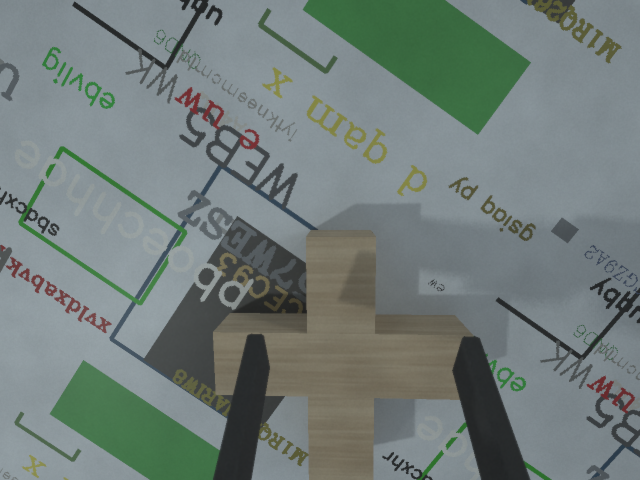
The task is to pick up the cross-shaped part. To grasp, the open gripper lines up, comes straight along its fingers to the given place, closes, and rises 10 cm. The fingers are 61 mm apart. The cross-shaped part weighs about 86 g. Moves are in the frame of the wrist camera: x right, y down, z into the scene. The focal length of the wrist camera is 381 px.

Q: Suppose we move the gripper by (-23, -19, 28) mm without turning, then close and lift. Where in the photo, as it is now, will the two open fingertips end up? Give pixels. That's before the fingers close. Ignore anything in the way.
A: (221, 283) and (372, 283)

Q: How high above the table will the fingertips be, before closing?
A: 33 mm

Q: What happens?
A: The fingers miss it, and close on air.

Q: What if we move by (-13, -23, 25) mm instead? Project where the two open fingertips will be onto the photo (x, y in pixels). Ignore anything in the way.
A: (242, 273) and (398, 273)

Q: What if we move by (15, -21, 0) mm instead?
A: (312, 285) and (501, 286)

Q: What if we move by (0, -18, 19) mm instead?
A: (274, 287) and (437, 288)

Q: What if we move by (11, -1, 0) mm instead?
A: (300, 346) and (488, 348)
